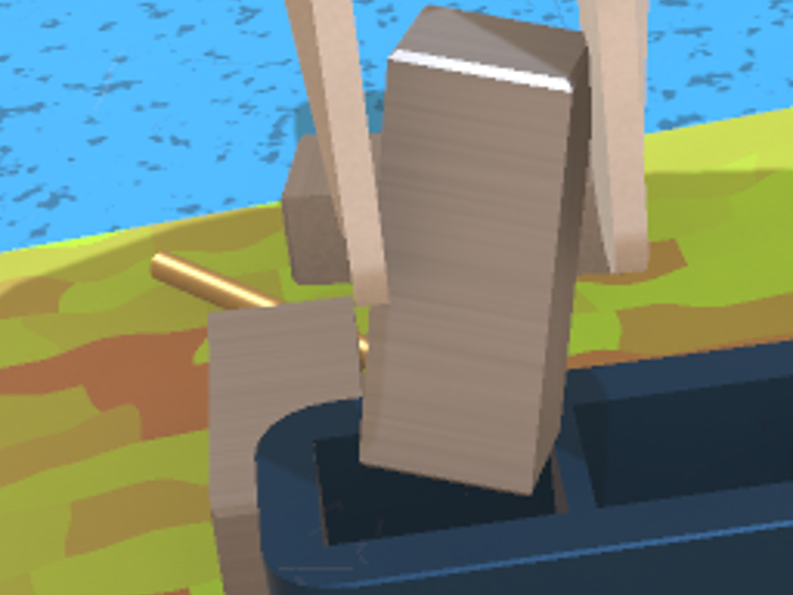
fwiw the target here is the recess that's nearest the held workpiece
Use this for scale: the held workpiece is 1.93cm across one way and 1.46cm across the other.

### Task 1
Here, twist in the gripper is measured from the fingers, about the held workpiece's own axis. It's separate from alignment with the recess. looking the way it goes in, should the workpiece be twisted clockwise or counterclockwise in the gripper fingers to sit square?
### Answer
counterclockwise
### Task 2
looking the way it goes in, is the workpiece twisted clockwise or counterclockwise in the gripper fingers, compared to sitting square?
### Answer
clockwise
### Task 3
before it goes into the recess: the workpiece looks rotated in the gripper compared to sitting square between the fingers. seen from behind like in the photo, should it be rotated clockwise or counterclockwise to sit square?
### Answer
counterclockwise
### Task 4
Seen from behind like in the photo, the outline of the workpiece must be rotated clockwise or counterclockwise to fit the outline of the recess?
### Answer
counterclockwise
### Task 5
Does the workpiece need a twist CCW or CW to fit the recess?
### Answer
It needs a 19.4° twist CCW.
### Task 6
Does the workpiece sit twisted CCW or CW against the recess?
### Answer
It sits twisted 19.4° CW.
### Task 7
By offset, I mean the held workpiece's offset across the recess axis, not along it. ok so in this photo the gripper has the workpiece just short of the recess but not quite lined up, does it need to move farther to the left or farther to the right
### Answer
farther to the left
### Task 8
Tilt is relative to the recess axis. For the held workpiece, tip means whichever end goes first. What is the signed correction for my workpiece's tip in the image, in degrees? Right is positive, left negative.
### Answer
10.0°
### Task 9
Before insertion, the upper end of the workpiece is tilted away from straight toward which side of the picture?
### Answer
Right
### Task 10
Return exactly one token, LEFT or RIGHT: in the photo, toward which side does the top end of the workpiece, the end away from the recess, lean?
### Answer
RIGHT
